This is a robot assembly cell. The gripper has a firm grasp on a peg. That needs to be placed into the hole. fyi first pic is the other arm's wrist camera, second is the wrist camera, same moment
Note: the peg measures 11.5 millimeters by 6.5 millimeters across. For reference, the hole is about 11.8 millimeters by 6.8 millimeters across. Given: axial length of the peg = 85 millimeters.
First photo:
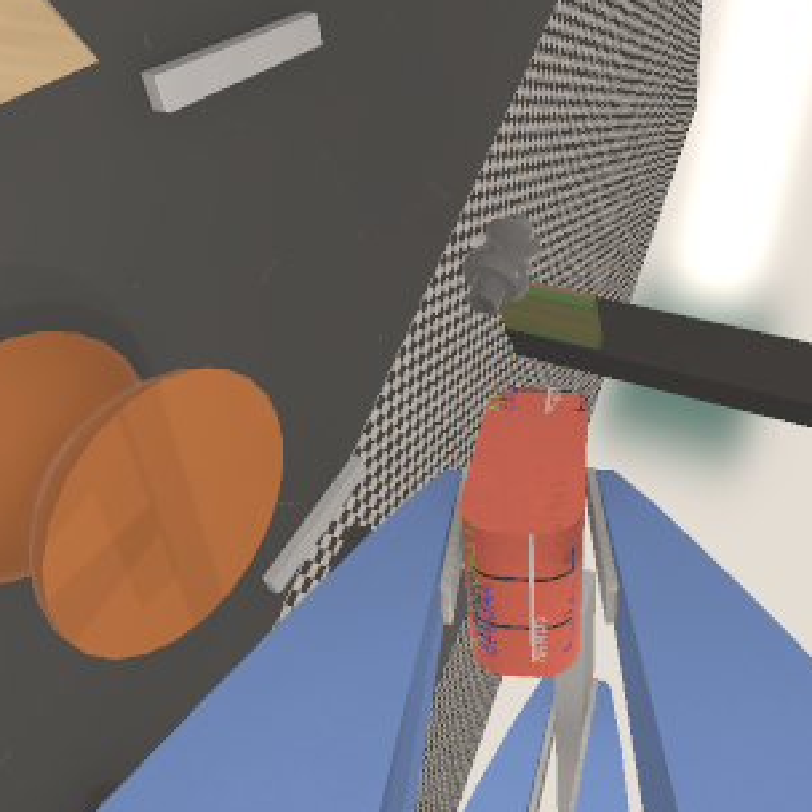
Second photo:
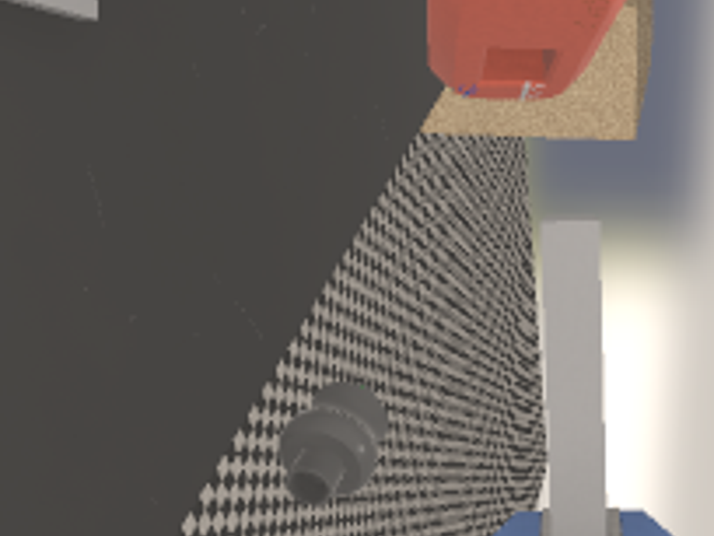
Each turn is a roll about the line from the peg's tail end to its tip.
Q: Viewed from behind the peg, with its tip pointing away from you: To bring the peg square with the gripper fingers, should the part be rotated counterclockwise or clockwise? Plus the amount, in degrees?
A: clockwise, 1 degree

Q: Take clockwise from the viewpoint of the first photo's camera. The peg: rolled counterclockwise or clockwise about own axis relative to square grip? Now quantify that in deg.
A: clockwise, 1 degree
